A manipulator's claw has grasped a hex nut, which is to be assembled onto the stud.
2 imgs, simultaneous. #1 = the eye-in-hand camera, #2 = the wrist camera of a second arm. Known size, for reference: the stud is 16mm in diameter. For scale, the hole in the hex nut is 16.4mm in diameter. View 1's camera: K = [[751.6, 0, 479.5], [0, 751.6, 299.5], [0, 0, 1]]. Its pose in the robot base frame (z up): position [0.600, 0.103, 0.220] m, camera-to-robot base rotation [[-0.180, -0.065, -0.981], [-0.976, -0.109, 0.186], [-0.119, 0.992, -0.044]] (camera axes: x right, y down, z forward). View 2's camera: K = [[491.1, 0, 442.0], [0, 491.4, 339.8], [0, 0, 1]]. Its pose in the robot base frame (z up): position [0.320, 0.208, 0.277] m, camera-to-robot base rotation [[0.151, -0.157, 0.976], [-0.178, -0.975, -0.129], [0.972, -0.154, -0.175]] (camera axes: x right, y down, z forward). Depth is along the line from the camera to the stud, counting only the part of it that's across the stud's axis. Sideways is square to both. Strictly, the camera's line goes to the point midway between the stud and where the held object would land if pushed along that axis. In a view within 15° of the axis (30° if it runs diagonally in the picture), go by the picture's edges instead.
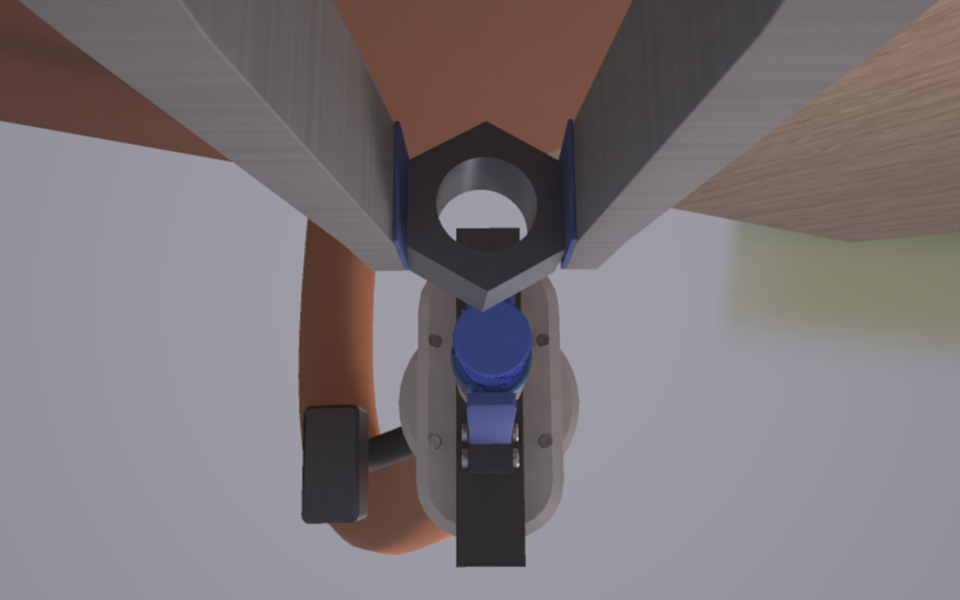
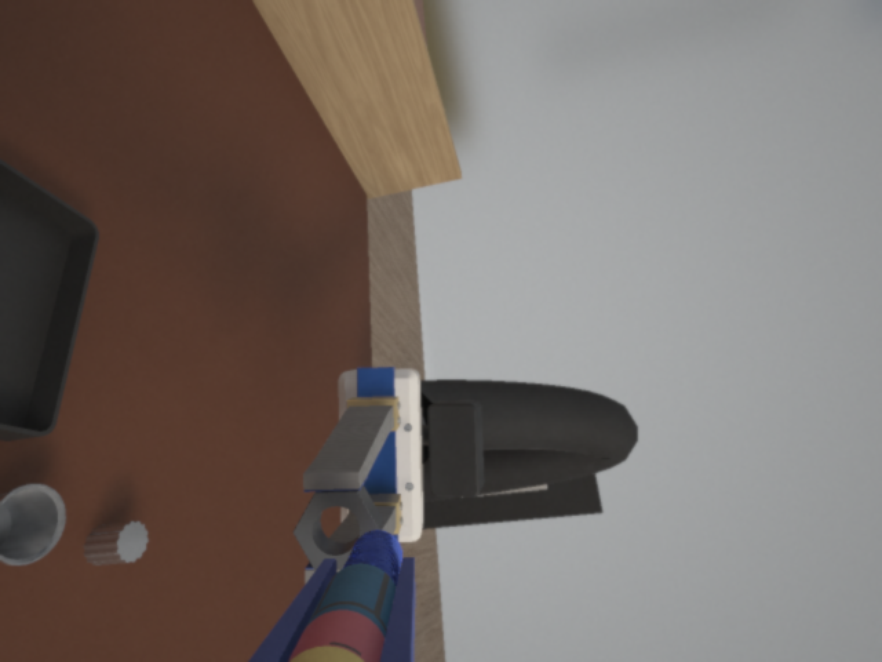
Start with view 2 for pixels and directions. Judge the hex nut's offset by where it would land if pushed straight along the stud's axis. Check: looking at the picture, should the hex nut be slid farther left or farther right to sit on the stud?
Farther right

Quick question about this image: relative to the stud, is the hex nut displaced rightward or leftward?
It's displaced leftward.

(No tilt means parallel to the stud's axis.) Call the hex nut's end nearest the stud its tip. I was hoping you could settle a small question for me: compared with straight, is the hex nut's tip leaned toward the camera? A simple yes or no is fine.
Yes

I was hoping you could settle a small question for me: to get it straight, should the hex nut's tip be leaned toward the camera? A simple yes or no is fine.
No
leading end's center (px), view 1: [481, 232]
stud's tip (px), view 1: [492, 337]
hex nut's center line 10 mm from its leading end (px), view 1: [485, 211]
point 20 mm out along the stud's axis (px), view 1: [493, 317]
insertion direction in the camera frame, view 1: [0.01, 0.21, 0.98]
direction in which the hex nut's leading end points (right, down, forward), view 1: [-0.06, 0.25, 0.97]
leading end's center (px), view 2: [336, 530]
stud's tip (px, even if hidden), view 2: [377, 554]
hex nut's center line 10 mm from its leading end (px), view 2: [341, 522]
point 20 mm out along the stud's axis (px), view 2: [385, 530]
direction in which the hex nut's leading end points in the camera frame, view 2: [0.03, -0.09, -1.00]
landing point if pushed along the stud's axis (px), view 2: [324, 549]
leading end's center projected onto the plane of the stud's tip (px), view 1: [482, 255]
